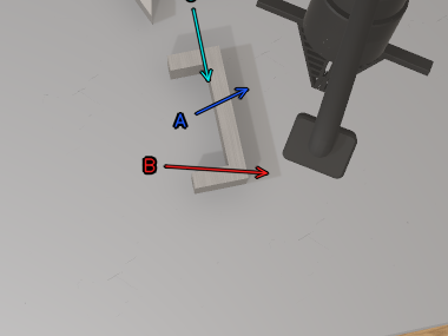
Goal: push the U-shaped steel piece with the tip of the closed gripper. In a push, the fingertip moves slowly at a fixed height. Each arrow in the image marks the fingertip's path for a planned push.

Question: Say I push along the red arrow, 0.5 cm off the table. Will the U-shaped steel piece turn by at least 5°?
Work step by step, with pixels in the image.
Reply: The push goes from (165, 166) to (266, 173).
In the image, it goes mostly right.
The center of mass is at (215, 118).
The push's line passes below the center of mass.
Pushing right, below the center of mass, turns it counterclockwise.
Answer: Yes
